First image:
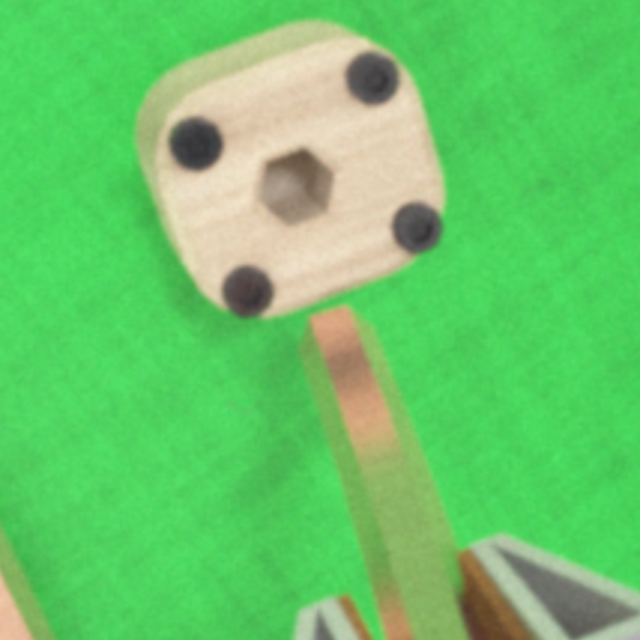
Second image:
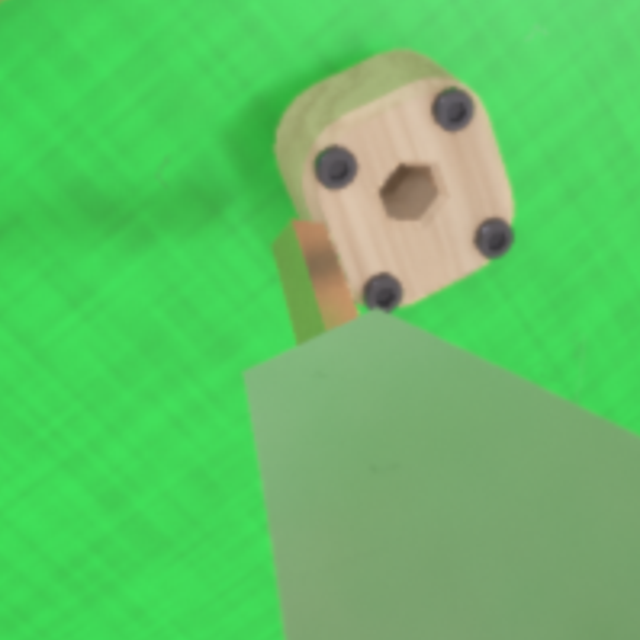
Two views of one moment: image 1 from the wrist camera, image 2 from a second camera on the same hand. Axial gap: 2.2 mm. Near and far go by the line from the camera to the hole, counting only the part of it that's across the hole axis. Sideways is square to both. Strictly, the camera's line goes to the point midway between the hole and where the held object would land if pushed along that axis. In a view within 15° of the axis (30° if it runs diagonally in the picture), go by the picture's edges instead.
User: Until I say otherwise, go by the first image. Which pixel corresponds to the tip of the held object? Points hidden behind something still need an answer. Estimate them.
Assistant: [335, 336]
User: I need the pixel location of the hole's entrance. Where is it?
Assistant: [299, 190]
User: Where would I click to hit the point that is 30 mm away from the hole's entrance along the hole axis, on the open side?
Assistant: [380, 270]
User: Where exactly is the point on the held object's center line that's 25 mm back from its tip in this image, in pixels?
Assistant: [378, 459]
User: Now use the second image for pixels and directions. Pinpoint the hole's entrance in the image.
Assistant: [411, 195]
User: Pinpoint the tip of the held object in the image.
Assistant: [303, 247]
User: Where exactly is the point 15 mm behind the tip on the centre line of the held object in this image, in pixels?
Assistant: [316, 289]
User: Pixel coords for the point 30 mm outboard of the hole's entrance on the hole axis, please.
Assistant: [497, 289]
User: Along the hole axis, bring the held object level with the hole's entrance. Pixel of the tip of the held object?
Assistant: [298, 240]
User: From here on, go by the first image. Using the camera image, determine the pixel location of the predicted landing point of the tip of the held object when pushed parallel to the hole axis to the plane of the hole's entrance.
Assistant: [330, 329]
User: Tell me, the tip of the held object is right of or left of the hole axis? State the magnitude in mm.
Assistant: 6.1 mm right
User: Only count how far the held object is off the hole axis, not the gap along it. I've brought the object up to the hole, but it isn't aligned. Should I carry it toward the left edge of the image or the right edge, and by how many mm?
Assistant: The left edge, 6.1 mm
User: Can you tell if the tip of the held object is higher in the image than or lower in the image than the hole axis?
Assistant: lower
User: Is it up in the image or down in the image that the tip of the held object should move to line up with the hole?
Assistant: up
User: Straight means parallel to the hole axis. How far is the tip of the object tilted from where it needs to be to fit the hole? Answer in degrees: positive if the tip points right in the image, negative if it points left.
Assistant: +3.6°
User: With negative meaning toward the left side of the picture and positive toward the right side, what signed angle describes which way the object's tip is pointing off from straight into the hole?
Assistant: +3.6°
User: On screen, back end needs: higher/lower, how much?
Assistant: Higher, 11.1°
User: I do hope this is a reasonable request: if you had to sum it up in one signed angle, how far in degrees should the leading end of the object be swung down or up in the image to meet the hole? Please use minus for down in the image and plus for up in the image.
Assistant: -11.1°
